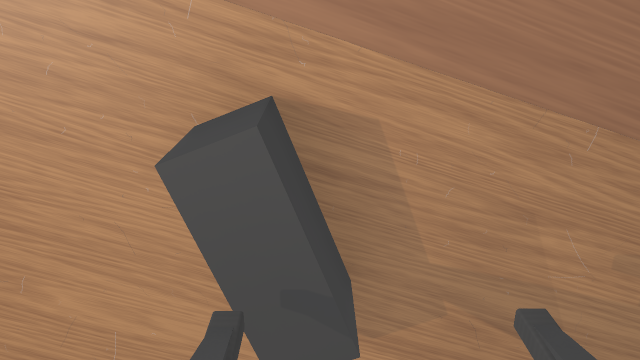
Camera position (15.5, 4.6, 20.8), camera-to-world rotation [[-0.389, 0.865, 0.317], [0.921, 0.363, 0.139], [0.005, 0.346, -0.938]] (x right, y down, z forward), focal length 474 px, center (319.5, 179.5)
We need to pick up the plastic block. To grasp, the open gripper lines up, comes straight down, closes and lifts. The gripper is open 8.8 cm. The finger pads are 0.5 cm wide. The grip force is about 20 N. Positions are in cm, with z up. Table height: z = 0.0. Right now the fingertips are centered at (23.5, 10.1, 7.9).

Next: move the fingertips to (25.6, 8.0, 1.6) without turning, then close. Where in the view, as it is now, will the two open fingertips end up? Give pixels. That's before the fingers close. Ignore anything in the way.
(204, 255) and (397, 253)

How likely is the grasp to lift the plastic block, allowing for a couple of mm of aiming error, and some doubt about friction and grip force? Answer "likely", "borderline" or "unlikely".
likely

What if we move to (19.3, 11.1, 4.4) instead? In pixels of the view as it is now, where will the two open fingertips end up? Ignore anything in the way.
(320, 181) and (558, 179)

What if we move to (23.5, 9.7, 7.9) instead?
(231, 315) and (502, 313)

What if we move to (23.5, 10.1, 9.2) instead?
(238, 346) and (530, 344)

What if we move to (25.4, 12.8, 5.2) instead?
(302, 334) and (522, 333)
